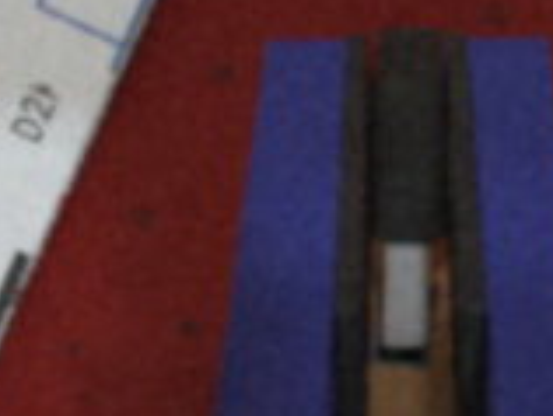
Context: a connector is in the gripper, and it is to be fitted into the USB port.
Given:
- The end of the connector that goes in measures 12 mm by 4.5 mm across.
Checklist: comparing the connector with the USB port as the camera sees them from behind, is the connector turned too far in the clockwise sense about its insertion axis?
No
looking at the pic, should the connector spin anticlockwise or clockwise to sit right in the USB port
clockwise
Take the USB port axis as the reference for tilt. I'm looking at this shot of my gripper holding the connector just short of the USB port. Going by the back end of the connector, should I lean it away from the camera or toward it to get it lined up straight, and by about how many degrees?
Toward the camera, 7°
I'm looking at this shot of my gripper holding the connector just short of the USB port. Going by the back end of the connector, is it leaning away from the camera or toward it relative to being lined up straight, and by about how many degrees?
Away from the camera, 7°
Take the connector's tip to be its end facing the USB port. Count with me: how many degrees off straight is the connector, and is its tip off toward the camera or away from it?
7 degrees, toward the camera.
